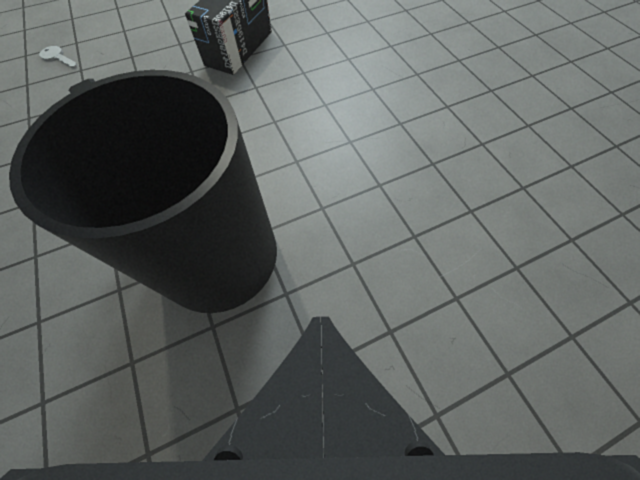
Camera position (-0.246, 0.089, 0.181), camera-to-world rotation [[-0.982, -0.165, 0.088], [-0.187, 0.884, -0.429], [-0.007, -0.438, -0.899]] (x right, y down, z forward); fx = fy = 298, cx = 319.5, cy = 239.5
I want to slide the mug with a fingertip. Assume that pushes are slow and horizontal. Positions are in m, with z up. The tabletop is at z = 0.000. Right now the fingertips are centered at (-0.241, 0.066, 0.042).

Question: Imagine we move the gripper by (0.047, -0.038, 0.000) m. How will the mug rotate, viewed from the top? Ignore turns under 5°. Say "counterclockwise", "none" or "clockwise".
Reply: counterclockwise

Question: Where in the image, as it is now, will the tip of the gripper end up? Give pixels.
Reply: (245, 235)

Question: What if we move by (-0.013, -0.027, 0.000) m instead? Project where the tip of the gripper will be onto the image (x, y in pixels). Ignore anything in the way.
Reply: (357, 275)

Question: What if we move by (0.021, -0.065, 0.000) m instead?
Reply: (306, 200)

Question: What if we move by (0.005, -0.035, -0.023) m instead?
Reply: (323, 270)

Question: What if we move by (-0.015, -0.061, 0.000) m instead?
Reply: (370, 218)

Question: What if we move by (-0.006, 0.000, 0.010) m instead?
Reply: (334, 325)
